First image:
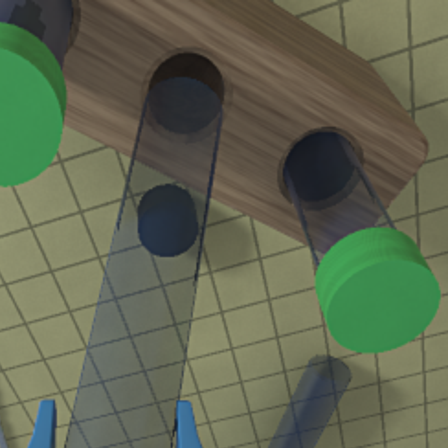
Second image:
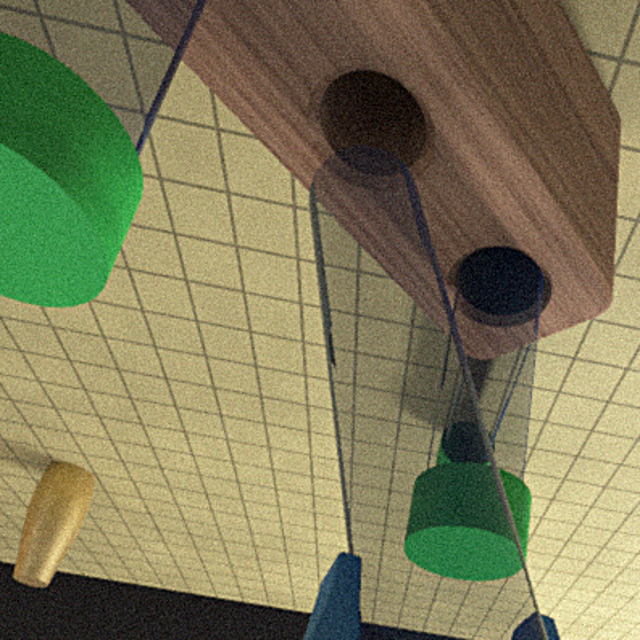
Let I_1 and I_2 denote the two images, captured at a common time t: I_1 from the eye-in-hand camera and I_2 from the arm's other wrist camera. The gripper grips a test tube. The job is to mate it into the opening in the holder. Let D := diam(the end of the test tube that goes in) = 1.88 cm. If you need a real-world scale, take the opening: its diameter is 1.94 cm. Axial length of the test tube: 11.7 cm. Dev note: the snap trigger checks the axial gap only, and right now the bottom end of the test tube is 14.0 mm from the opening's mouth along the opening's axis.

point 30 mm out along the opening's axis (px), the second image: (340, 256)
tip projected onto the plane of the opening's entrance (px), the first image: (179, 89)
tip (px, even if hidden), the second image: (363, 200)
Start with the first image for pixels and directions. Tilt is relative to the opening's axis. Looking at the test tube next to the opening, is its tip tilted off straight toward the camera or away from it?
Its tip is tilted off toward the camera.
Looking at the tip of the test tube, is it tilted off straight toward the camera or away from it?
Toward
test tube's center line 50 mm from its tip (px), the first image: (151, 277)
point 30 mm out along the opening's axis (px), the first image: (195, 146)
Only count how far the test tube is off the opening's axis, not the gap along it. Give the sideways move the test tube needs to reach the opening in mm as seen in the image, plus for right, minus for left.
+1 mm
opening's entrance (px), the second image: (371, 133)
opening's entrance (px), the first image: (186, 97)
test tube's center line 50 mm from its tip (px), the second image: (401, 388)
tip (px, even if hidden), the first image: (183, 111)
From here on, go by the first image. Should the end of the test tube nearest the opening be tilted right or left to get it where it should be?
left
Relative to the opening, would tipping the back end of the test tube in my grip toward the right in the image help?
Yes
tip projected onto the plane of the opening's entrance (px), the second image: (376, 146)
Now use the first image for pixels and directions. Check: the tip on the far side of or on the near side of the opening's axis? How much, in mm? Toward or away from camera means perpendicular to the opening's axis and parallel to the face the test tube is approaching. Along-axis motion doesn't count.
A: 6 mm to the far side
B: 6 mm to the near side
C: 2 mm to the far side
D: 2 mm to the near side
D
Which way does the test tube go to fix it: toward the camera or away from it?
Away from the camera, 2 mm.
